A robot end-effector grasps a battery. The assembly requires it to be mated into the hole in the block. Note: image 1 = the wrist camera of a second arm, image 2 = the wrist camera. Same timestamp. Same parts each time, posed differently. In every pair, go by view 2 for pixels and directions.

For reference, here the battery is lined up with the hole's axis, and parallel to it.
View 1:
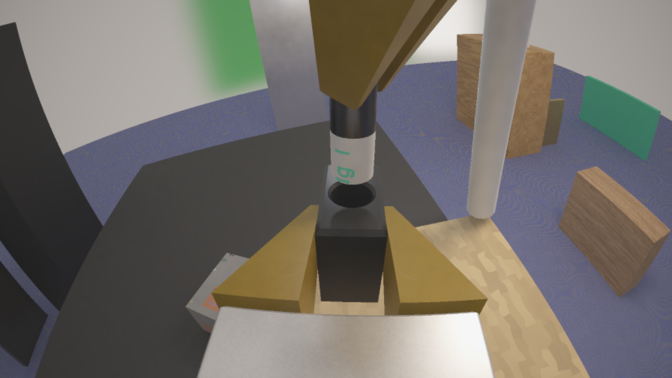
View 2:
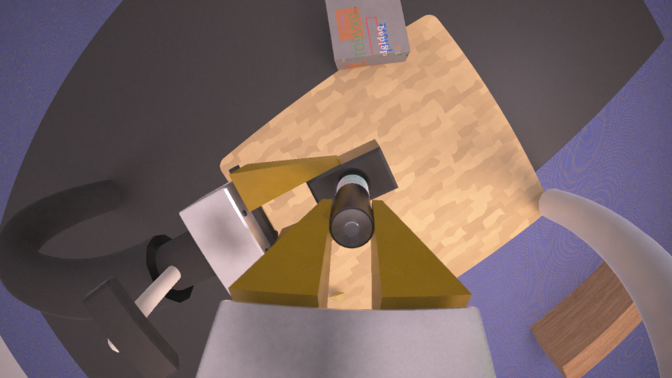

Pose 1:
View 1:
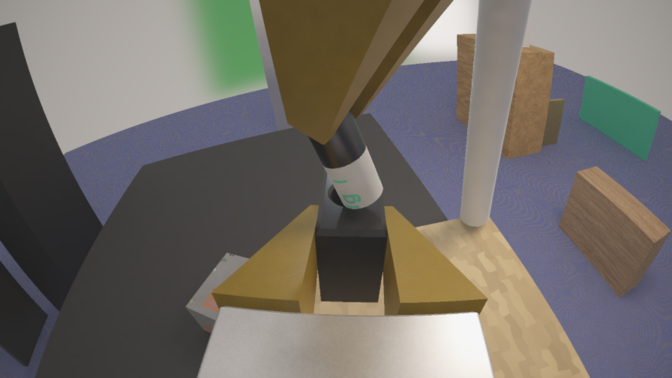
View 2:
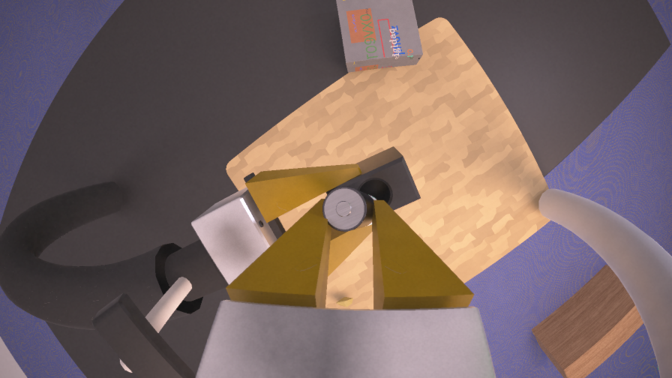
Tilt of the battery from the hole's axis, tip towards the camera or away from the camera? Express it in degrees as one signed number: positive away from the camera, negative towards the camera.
21
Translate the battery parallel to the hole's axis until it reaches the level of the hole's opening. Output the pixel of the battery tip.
(365, 207)
